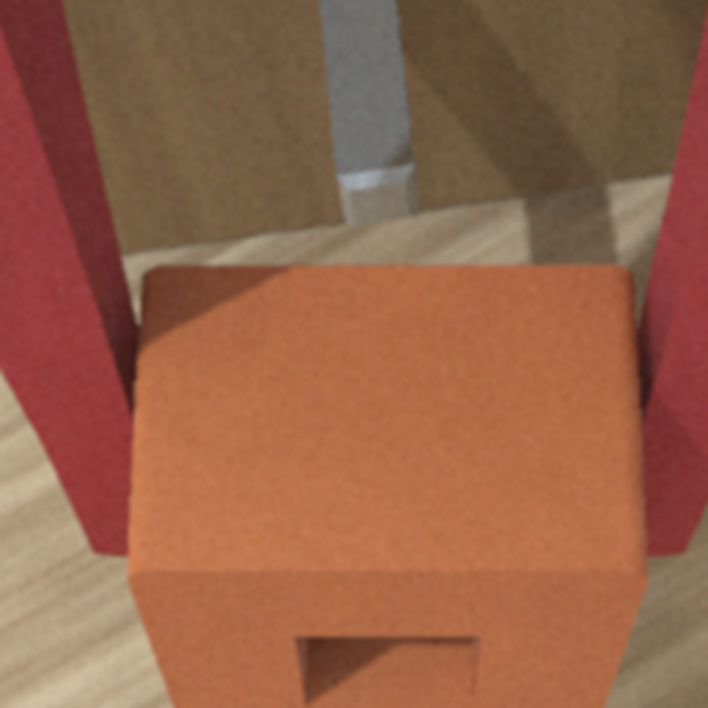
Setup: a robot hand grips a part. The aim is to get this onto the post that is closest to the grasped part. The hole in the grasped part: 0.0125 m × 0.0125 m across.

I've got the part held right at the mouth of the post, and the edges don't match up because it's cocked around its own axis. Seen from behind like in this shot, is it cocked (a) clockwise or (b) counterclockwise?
a
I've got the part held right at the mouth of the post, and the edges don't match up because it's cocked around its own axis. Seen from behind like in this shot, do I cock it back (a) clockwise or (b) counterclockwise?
b
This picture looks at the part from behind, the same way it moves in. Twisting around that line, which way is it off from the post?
Clockwise.
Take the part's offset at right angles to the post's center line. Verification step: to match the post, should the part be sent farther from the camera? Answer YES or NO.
YES
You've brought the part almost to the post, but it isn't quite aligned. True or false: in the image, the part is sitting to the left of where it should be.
True
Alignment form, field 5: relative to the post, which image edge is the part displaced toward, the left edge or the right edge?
Left edge
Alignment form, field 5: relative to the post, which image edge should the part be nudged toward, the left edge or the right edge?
Right edge
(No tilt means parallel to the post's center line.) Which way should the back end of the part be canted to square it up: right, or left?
It should be canted right.
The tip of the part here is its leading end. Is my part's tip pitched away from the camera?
Yes.
